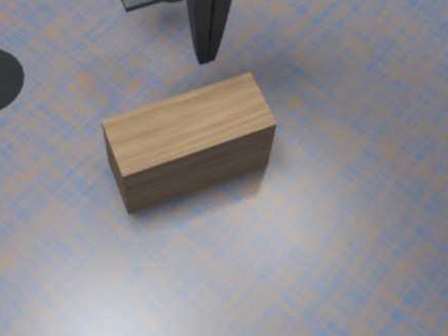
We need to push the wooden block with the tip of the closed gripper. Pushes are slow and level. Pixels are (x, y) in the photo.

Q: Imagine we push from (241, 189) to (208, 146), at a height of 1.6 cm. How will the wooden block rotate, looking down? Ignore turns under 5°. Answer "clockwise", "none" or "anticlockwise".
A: anticlockwise

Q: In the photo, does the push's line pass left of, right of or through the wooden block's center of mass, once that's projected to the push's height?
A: Right of it

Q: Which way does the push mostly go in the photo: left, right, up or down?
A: up
